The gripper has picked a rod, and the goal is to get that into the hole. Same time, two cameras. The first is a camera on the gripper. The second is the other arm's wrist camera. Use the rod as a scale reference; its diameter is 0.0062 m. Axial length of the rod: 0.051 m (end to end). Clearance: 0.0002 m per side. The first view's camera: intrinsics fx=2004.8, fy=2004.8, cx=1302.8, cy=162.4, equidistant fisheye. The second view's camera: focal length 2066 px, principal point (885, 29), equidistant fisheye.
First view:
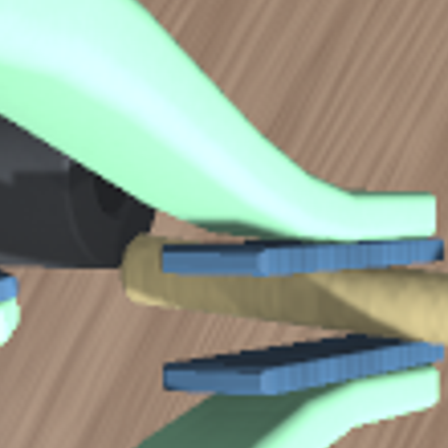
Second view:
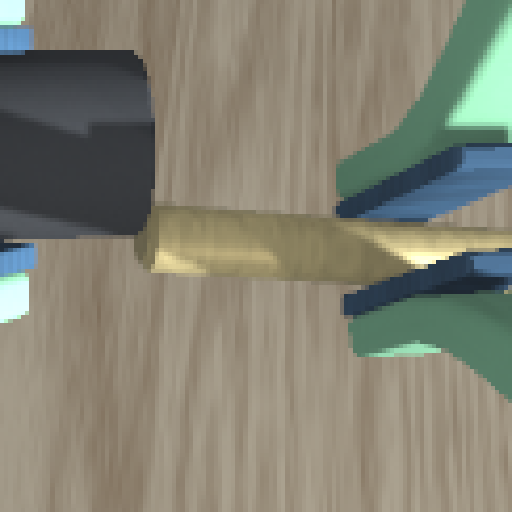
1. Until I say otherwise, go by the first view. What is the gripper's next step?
Tilt the rod's tail end 5° up in the image and 4° closer to the camera, pivoting on its leading end. Move the rod 8.1 mm up in the image and 2.3 mm closer to the camera. Then slide it straight in.
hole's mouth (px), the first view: (116, 176)
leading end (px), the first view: (132, 267)
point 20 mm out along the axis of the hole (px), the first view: (304, 178)
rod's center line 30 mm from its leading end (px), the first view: (428, 306)
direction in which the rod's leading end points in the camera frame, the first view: [-0.99, -0.10, -0.09]
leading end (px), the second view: (141, 236)
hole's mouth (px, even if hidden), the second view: (135, 142)
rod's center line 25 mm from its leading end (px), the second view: (393, 254)
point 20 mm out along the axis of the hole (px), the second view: (344, 138)
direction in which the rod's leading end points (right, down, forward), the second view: [-0.80, -0.11, -0.59]
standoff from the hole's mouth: 0.4 mm
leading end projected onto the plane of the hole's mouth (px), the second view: (136, 236)
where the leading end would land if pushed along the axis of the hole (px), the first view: (128, 267)
